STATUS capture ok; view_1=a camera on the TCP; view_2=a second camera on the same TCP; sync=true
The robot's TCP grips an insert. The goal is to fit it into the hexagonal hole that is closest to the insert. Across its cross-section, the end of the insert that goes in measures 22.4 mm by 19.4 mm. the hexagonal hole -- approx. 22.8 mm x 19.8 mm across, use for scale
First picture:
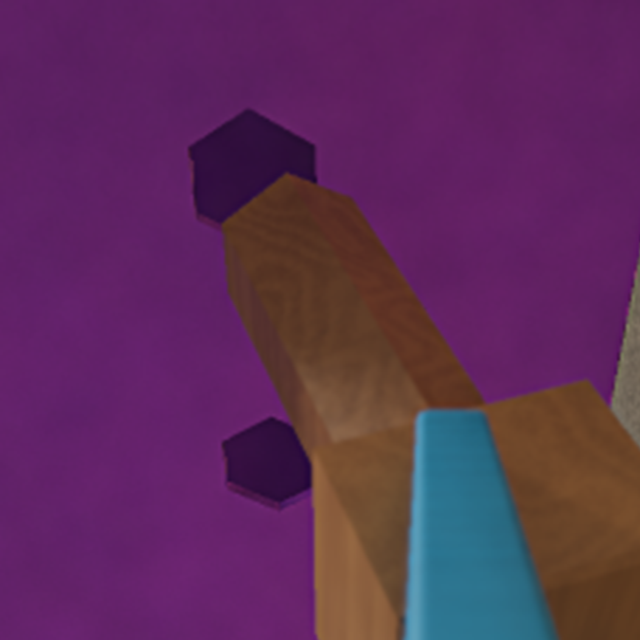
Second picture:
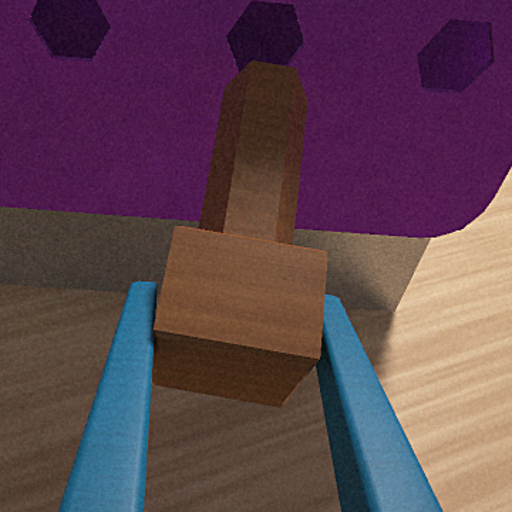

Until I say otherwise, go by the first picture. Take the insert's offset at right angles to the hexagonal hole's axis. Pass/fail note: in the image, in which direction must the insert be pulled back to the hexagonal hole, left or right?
Left

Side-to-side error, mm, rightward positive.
5.9 mm

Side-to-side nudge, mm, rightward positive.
-5.9 mm

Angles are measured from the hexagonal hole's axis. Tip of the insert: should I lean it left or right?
Right.

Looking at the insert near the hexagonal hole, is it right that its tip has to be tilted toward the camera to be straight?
No

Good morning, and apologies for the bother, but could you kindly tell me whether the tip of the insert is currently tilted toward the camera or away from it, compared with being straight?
Toward

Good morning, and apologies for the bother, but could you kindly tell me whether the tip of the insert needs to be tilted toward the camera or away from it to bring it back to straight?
Away
